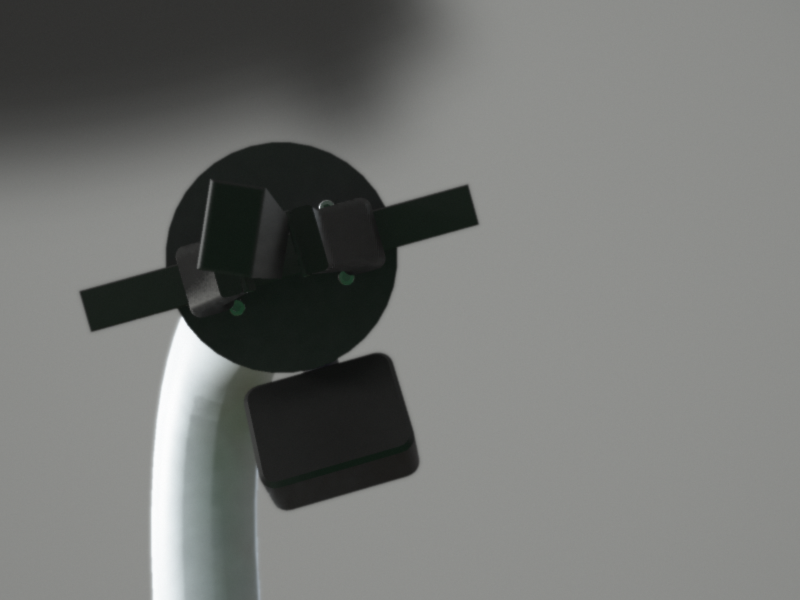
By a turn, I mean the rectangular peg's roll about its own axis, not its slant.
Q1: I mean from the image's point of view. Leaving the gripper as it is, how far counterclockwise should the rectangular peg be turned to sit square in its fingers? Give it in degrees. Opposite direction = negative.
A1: 24
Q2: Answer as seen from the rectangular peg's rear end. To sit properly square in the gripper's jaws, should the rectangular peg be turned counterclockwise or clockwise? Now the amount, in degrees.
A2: 24° clockwise
